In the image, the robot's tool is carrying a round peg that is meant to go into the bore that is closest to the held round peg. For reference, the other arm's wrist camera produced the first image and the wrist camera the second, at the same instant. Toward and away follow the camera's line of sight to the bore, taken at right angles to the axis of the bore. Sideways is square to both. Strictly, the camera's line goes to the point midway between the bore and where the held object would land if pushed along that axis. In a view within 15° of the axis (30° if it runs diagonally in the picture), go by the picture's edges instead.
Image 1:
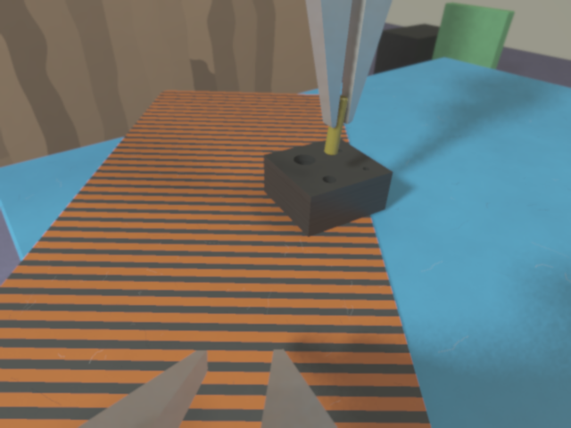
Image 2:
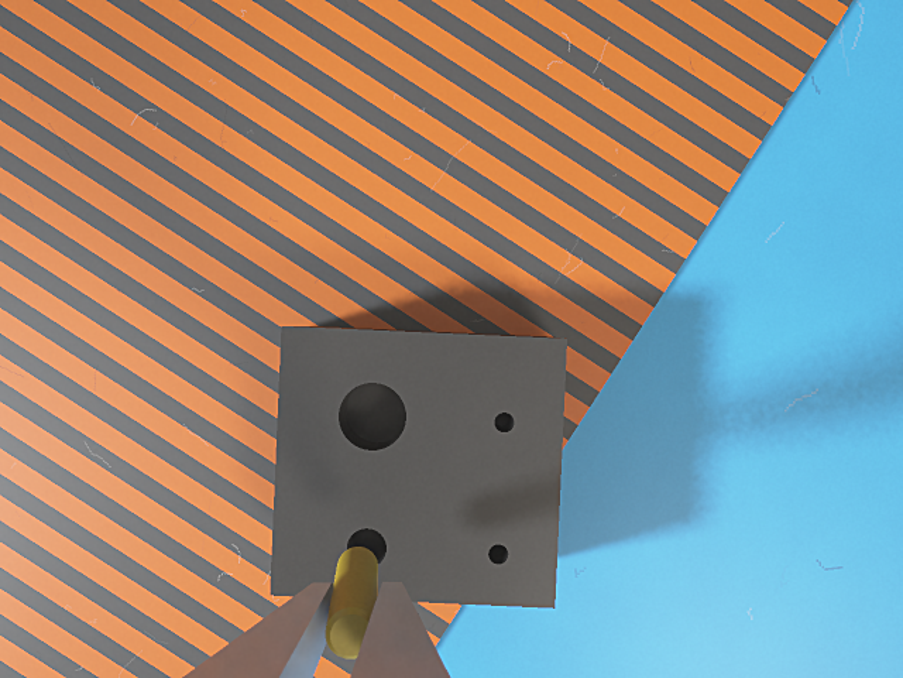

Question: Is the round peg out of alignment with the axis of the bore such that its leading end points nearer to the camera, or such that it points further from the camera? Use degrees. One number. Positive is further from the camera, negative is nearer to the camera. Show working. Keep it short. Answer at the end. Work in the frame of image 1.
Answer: Leading end at (330, 153)
30 mm back along its center line: (339, 106)
If it were straight, that would be at (335, 107)
The difference has a component of 1.4 px further from the camera
At about 0.6 px/mm, that's 1.4 / 0.6 = 2.3 mm
Its rear end leans asin(2.3 / 30) = 4° that way, so its leading end points nearer to the camera
Final answer: -4
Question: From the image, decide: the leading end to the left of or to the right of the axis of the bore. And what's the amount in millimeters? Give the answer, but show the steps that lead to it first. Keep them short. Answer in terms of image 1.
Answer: Leading end at (330, 153), bore at (329, 179)
Gap along the axis ≈ 18.2 mm
Pushed straight in, it lands at (328, 178)
Its miss has a component of 1.3 px to the left
Scale that way ≈ 1.51 px/mm
Offset = 1.3 / 1.51 = 0.9 mm
Final answer: 0.9 mm left
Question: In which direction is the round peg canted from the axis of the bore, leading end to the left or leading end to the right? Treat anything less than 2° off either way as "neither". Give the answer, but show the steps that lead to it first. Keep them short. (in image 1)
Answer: Leading end at (330, 153)
30 mm back along its center line: (339, 106)
If it were straight, that would be at (335, 107)
The difference has a component of 4.0 px to the right
At about 1.7 px/mm, that's 4.0 / 1.7 = 2.4 mm
Its rear end leans asin(2.4 / 30) = 5° that way, so its leading end points to the left
Final answer: left
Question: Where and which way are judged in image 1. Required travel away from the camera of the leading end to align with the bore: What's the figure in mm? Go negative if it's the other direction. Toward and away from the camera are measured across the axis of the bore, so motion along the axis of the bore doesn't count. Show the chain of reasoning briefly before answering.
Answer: Image 1: leading end at (330, 153), bore at (329, 179)
Image 2: leading end at (357, 565), bore at (366, 548)
Let g be the gap along the axis, d the offset away from image 1's camera, and s the offset to the right in image 1
s ≈ -0.9 mm
In image 1 it looks 16.6 mm out along the axis: 0.86 g + 0.5 d = 16.6
In image 2 it looks 3.9 mm out along the axis: 0.31 g - 0.91 d + 0.29 s = 3.9
Solving: g = 18.3 mm, d = 1.7 mm
Final answer: -1.7
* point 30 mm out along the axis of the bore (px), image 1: (333, 137)
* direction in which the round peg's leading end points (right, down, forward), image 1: [-0.12, 0.83, 0.54]
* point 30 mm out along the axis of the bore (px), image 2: (347, 594)
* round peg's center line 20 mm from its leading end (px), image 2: (354, 600)
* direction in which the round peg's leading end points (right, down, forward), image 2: [-0.11, 0.00, 0.99]
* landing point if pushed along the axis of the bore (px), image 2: (368, 540)
